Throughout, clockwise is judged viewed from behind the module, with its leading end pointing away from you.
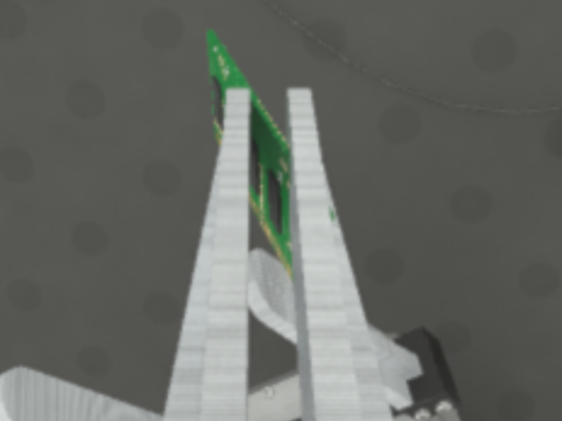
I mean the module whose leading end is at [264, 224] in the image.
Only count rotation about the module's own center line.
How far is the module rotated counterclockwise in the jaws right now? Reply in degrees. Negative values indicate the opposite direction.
+19

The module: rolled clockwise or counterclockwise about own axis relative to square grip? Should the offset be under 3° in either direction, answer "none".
Counterclockwise
